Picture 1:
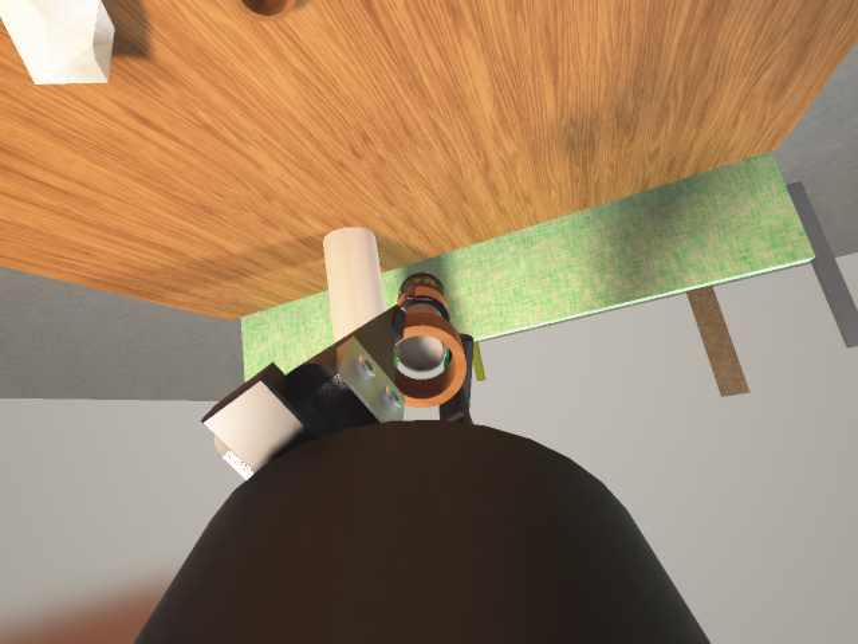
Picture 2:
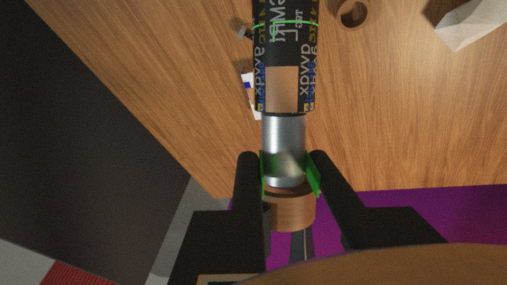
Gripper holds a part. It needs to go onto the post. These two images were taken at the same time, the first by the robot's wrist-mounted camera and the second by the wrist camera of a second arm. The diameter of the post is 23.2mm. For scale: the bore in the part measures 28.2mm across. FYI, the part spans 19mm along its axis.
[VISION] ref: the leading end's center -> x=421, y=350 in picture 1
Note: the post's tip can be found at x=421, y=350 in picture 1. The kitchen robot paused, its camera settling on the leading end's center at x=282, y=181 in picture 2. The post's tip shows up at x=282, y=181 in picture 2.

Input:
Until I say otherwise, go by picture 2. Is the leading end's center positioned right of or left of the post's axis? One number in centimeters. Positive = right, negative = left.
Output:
0.00
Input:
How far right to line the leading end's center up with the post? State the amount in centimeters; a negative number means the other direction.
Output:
0.00
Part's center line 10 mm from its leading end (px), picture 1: x=421, y=359
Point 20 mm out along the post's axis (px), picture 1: x=421, y=369
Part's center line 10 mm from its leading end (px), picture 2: x=282, y=198
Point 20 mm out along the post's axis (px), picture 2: x=282, y=213
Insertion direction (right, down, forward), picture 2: [-0.02, -0.97, -0.26]
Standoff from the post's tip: 0.01 cm
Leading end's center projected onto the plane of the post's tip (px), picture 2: x=282, y=181
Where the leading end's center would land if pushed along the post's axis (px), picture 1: x=421, y=350
